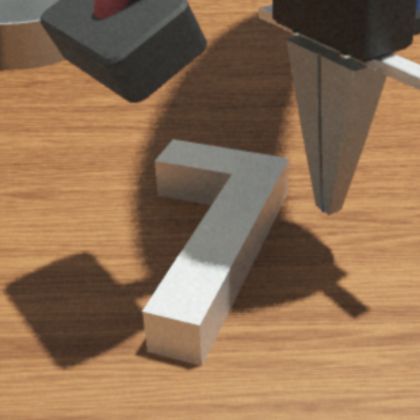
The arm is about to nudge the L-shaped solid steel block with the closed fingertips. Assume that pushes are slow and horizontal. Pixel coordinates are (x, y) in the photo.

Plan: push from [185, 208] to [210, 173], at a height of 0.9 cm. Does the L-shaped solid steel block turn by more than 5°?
Yes

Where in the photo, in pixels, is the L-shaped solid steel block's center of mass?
[220, 222]

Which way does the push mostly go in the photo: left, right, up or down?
up
